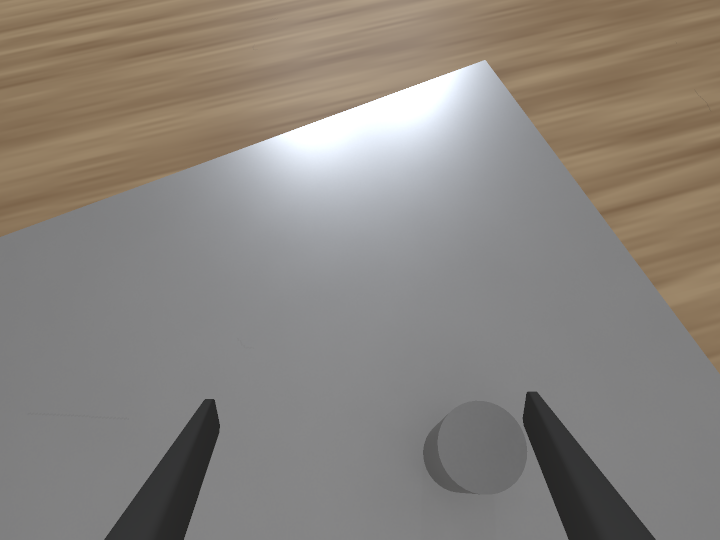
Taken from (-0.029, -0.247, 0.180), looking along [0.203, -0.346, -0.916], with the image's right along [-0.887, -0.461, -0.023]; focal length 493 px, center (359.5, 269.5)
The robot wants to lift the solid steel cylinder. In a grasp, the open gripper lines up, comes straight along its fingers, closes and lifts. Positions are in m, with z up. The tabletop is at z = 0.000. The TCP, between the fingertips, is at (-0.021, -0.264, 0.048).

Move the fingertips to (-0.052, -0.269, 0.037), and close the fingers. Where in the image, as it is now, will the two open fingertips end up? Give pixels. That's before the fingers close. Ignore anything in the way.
(333, 454) and (629, 448)

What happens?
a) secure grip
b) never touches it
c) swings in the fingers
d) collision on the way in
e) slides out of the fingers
a
